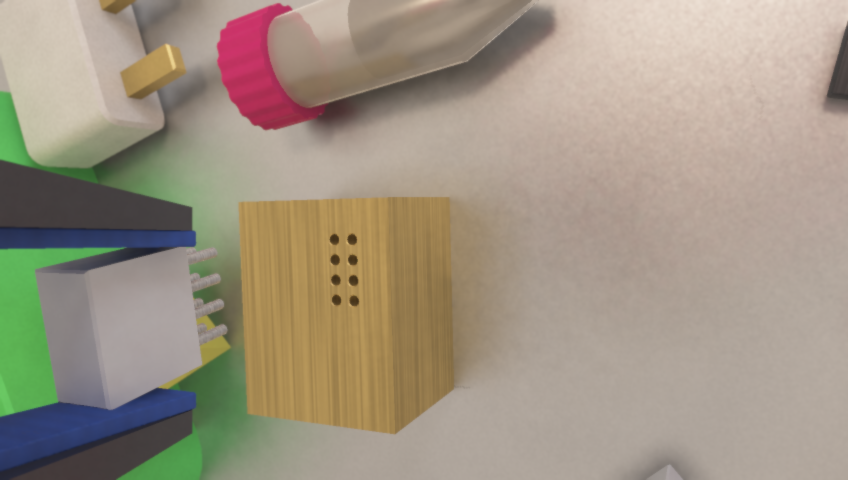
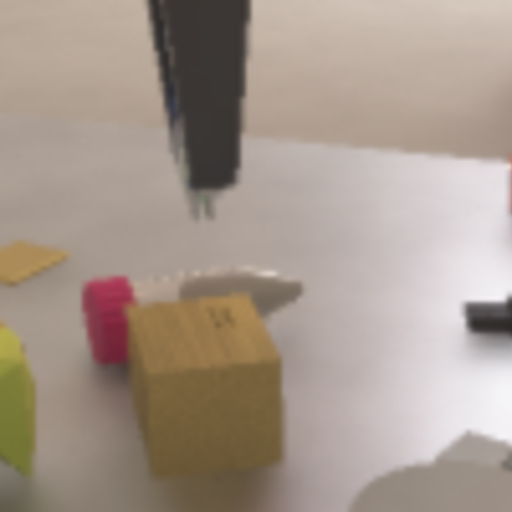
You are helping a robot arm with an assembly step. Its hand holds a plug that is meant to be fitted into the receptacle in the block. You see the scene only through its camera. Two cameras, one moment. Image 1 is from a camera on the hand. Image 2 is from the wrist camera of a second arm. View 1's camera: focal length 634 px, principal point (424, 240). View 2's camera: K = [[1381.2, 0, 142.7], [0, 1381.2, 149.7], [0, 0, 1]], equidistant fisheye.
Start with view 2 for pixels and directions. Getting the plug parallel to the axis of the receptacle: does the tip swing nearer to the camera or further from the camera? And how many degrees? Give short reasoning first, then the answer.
If it were straight, the plug would be seen about 71° from end-on
It's seen about 64° from end-on
Its tail end leans 71 - 64 = 7° nearer to the camera, so its tip points further from the camera
Final answer: Nearer, 7°
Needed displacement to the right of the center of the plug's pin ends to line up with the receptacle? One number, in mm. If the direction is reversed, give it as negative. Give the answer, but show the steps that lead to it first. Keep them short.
Tip at (199, 210), receptacle at (221, 316)
Gap along the axis ≈ 27.6 mm
Pushed straight in, it lands at (204, 317)
Its miss has a component of 17.5 px to the left
Scale that way ≈ 4.12 px/mm
Offset = 17.5 / 4.12 = 4.2 mm
Final answer: 4.2
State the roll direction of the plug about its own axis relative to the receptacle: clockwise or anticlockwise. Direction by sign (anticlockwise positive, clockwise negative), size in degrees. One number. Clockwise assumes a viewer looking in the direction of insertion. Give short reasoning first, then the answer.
Across its tip, its midline runs from (189, 211) to (209, 209)
Matched to the receptacle, that would run from (189, 211) to (209, 209)
So it's rolled about 0°
Final answer: 0
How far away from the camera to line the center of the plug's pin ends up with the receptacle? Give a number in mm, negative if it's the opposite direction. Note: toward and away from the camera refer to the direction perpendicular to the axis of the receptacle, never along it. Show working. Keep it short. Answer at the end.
View 2: tip at (199, 210), receptacle at (221, 316)
View 1: tip at (208, 290), receptacle at (343, 270)
Let g be the gap along the axis, d the offset away from view 2's camera, and s the offset to the right in view 2
s ≈ -4.3 mm
In view 2 it looks 25.1 mm out along the axis: 0.92 g + 0.4 d = 25.1
In view 1 it looks -1.0 mm across the axis (down is positive): -0.94 d + 0.35 s = -1.0
Solving: g = 27.5 mm, d = -0.5 mm
Final answer: 0.5
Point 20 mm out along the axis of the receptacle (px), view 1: (270, 285)
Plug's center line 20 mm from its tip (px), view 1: (75, 338)
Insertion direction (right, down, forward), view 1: [0.41, -0.06, 0.91]
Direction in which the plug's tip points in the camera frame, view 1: [0.40, -0.18, 0.90]
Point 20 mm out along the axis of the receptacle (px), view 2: (218, 239)
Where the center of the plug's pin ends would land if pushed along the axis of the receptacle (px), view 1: (322, 268)
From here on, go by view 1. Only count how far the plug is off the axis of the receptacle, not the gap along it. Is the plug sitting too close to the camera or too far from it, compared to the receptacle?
Too far
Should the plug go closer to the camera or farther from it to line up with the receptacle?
Closer
